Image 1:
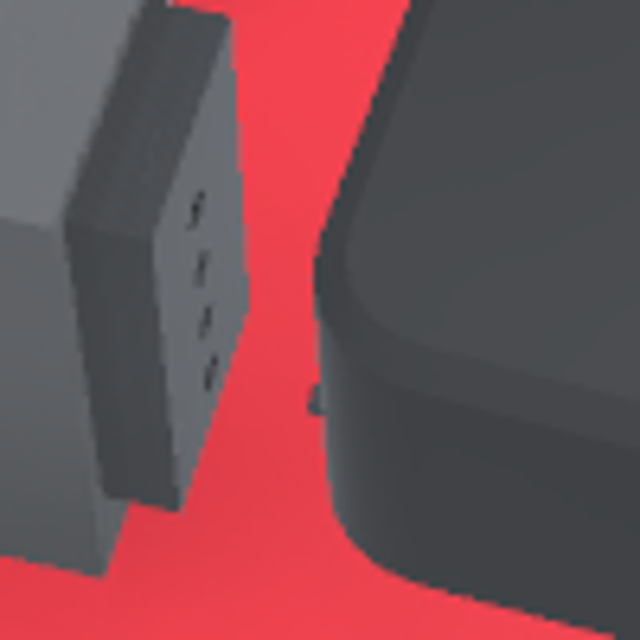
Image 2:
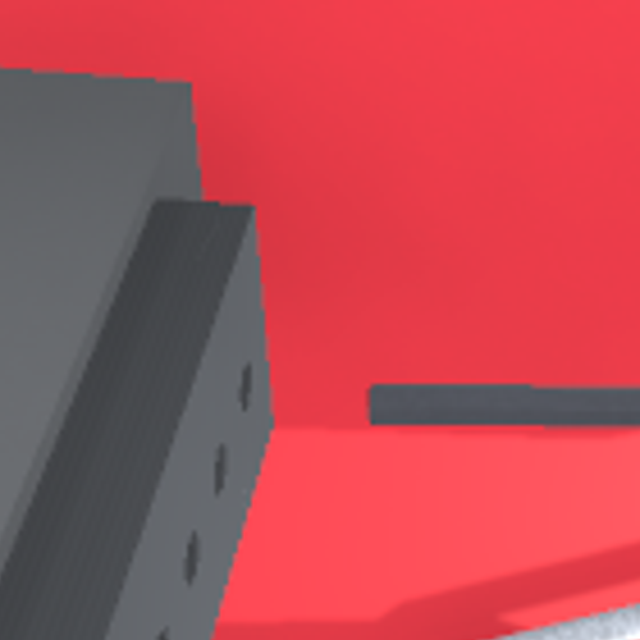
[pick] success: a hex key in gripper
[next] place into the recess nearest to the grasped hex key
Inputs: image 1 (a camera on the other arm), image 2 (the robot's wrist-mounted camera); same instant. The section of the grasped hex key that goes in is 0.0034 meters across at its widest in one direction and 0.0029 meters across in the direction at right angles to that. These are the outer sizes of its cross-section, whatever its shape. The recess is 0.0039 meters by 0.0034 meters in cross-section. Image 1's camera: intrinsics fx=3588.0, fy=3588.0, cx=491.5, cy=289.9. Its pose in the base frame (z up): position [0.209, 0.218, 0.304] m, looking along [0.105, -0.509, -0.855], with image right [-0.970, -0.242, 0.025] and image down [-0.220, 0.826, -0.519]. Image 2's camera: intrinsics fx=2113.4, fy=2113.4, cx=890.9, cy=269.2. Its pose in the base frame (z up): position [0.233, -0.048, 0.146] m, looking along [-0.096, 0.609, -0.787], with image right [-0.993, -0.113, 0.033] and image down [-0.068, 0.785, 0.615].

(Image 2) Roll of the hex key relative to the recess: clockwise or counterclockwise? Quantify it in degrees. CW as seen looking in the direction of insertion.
Unclear from this view: probably between 11.0° clockwise and 32.0° counterclockwise. A closer look or another angle would help.
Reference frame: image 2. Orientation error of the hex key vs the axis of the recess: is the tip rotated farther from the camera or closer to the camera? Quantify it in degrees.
0.8° farther
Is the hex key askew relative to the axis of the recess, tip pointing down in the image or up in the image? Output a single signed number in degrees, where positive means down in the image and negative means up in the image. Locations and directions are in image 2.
2.9
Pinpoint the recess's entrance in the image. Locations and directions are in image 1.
(210, 374)
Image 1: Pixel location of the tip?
(311, 397)
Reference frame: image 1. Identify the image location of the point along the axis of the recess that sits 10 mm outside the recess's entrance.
(316, 398)
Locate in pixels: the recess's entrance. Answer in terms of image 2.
(246, 387)
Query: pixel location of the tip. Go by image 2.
(370, 403)
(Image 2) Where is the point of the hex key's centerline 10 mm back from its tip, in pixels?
(500, 405)
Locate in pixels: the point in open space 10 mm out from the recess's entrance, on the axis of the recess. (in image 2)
(377, 395)
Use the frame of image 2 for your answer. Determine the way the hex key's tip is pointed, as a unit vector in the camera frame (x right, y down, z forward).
[-1.00, -0.02, -0.08]
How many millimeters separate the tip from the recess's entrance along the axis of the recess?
9.6 mm
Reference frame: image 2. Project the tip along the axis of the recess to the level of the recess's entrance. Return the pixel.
(244, 395)
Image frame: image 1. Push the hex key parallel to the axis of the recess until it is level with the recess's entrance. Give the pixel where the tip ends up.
(209, 374)
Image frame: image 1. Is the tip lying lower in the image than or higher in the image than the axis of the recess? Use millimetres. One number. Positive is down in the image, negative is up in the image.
0.1
